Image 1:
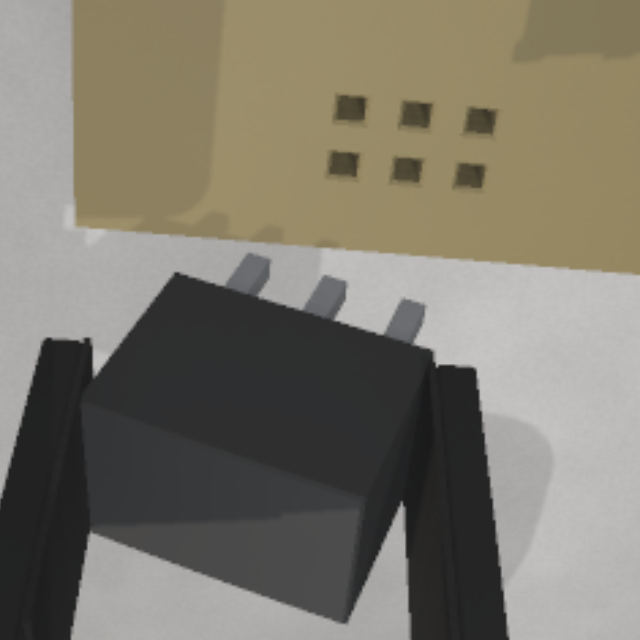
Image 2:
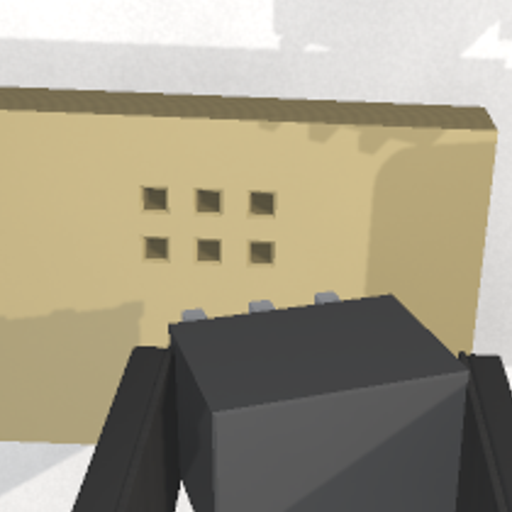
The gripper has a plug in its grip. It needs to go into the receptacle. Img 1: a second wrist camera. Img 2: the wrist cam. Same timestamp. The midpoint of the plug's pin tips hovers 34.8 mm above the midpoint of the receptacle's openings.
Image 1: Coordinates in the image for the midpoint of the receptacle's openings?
(412, 144)
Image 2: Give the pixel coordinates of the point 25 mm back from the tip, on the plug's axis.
(332, 452)
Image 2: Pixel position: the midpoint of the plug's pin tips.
(259, 340)
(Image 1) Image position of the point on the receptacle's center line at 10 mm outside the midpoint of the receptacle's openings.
(417, 189)
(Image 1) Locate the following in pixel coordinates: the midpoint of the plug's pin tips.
(331, 318)
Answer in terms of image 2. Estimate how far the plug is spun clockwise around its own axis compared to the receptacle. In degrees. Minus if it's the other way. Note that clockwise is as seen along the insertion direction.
-1
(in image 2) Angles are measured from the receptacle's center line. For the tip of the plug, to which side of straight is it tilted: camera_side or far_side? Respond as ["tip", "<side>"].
["tip", "far_side"]
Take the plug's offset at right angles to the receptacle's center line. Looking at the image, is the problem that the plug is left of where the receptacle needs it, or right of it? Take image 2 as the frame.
It's right of it.
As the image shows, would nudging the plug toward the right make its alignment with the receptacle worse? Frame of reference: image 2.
Yes
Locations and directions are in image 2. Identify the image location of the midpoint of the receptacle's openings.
(207, 227)
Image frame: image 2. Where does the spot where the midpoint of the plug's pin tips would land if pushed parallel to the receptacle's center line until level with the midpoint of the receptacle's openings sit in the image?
(274, 231)
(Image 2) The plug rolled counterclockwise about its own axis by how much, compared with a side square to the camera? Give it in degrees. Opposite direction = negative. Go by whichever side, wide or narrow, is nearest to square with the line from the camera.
-29
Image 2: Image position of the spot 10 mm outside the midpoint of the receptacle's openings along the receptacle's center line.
(200, 253)
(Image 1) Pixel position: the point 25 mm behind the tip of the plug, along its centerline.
(229, 492)
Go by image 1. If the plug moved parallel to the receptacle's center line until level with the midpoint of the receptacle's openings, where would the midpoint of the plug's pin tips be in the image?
(332, 136)
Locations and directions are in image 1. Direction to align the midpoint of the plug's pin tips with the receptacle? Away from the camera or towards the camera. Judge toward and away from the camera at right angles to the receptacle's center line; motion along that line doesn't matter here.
Away
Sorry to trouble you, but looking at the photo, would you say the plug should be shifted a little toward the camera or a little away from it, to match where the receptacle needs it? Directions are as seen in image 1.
away
